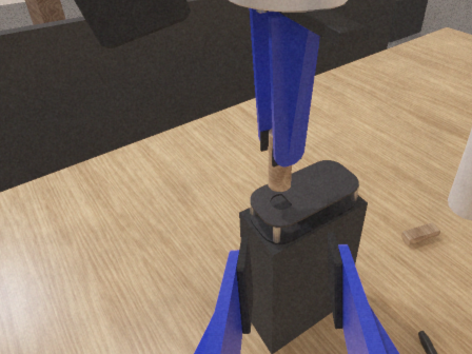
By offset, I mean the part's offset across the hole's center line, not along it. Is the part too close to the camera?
Yes.
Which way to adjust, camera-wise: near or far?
Far.
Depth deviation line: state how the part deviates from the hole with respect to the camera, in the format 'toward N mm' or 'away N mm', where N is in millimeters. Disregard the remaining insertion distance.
toward 4.3 mm
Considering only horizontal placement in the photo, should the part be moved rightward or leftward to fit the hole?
It should be moved rightward.
